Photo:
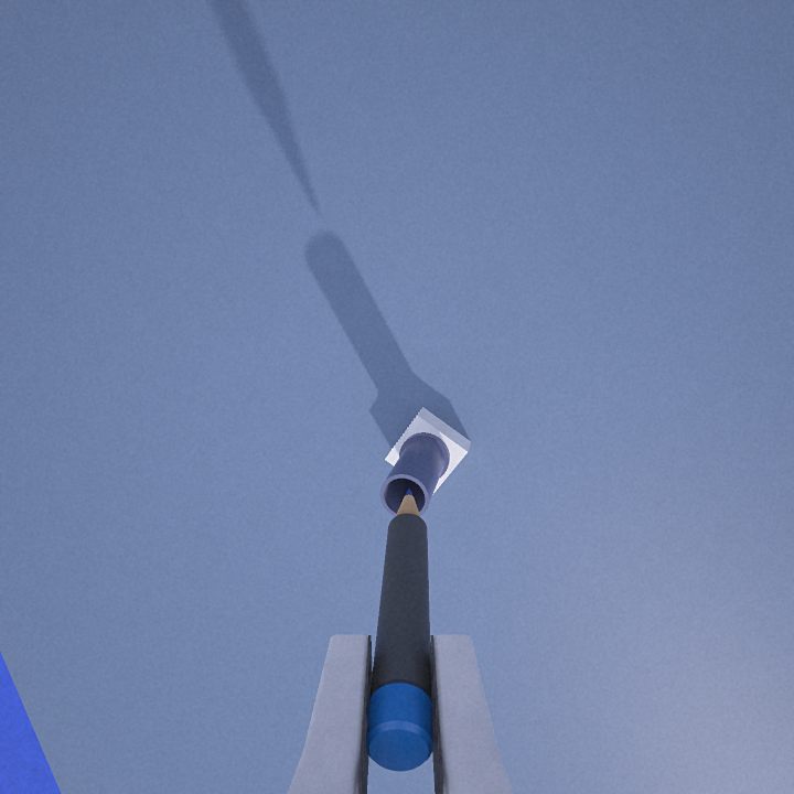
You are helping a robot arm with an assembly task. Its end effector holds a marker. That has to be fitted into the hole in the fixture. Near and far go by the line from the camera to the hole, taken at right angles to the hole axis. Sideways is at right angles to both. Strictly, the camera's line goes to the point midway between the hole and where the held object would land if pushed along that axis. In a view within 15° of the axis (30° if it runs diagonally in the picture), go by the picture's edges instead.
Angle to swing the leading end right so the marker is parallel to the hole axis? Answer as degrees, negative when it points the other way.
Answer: +12

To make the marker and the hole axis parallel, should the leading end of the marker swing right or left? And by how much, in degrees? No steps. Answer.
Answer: 12° right

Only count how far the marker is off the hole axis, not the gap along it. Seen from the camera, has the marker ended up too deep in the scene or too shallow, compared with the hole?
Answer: Too shallow

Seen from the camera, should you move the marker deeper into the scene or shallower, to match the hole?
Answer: Deeper

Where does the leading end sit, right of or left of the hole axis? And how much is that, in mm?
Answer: 0.6 mm right

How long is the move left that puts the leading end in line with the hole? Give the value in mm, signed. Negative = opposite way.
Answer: +0.6

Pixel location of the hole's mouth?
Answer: x=404, y=497

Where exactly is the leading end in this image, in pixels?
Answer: x=409, y=490

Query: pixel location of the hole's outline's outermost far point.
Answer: x=396, y=513

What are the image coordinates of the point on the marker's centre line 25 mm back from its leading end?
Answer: x=407, y=524

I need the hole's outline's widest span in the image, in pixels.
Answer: 43

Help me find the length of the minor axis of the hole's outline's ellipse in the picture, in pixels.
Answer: 36

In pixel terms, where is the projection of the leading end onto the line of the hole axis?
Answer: x=400, y=505

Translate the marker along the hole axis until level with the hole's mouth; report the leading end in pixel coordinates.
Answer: x=412, y=483

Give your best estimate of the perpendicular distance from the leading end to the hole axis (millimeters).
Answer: 8.1
